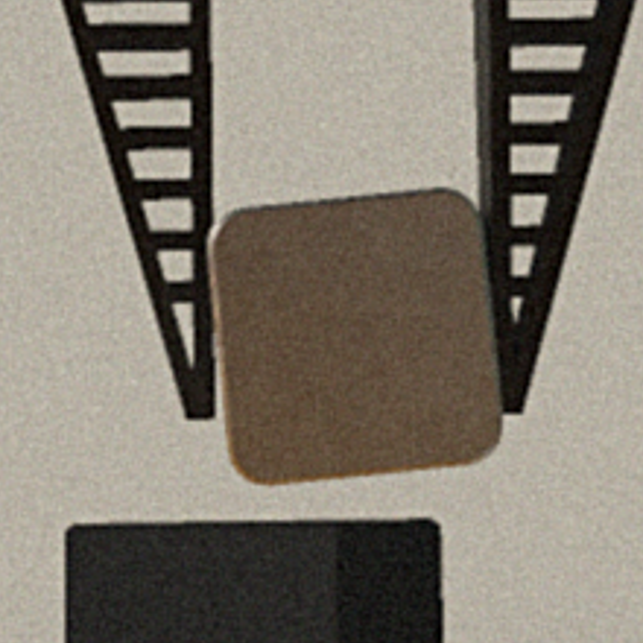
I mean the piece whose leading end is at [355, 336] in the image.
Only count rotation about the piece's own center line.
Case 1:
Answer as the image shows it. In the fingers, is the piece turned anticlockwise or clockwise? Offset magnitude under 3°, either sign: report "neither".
Anticlockwise
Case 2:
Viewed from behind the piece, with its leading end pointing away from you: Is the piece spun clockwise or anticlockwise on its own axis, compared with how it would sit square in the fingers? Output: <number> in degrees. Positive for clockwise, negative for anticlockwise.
5
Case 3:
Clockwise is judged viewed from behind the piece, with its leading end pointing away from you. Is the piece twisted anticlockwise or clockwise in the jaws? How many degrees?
Clockwise, 5°
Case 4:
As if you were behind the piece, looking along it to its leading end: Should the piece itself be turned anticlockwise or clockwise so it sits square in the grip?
Anticlockwise
